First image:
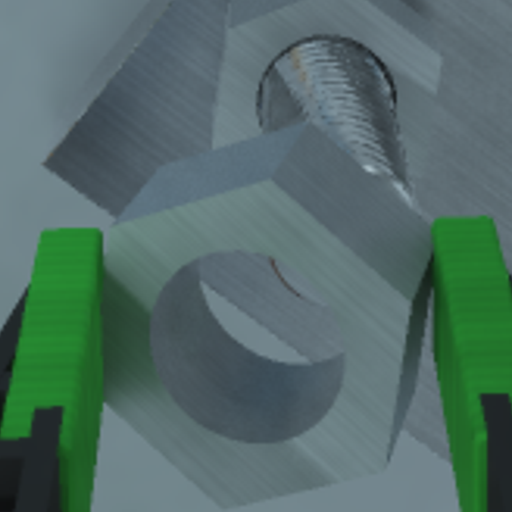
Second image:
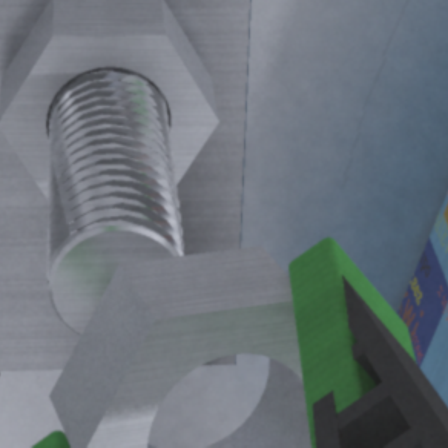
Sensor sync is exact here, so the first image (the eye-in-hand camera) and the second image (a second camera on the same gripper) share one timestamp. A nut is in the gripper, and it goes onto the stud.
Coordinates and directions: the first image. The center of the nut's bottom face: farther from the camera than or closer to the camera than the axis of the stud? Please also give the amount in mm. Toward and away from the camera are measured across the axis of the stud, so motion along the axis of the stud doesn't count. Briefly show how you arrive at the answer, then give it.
The first image: leading end at (287, 275), stud at (343, 238)
The second image: leading end at (191, 373), stud at (117, 287)
Let g be the gap along the axis, d the offset away from the first image's camera, and s the offset to the right in the first image
s ≈ -6.9 mm
In the first image it looks 3.2 mm out along the axis: 0.41 g + 0.91 d + 0.03 s = 3.2
In the second image it looks 11.2 mm out along the axis: 0.56 g - 0.64 d + 0.53 s = 11.2
Solving: g = 20.3 mm, d = -5.4 mm
Final answer: closer, 5.4 mm
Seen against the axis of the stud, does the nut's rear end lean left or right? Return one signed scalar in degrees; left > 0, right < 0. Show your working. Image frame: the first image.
Leading end at (287, 275)
10 mm back along its center line: (264, 316)
If it were straight, that would be at (289, 316)
The difference has a component of 25.7 px left
At about 9.43 px/mm, that's 25.7 / 9.43 = 2.7 mm
Its rear end leans asin(2.7 / 10) = 16° that way, so its leading end points right
Final answer: 16
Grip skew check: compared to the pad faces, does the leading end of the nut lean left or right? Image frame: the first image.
right
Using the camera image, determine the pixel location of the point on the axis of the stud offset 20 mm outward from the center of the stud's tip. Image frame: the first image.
(353, 313)
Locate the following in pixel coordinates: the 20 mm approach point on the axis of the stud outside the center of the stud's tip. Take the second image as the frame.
(122, 377)
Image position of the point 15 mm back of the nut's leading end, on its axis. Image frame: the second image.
(227, 430)
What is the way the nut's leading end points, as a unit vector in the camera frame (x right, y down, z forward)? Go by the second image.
[-0.30, -0.15, 0.94]
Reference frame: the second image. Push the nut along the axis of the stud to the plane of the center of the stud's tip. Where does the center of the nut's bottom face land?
(180, 281)
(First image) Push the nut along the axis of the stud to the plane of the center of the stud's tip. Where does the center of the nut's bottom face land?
(284, 201)
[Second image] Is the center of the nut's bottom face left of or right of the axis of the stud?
right
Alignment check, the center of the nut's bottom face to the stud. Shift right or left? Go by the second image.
left
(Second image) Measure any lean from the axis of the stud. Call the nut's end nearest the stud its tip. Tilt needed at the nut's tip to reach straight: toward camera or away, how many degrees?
Toward, 9°
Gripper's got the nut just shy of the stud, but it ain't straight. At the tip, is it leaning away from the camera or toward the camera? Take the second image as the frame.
Away
